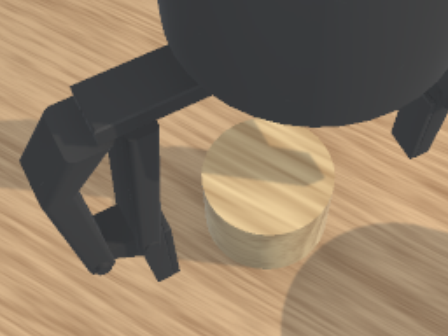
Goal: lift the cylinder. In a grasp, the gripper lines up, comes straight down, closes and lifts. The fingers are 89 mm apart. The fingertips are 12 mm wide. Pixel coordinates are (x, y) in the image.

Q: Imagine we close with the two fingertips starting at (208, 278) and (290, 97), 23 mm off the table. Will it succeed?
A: Yes
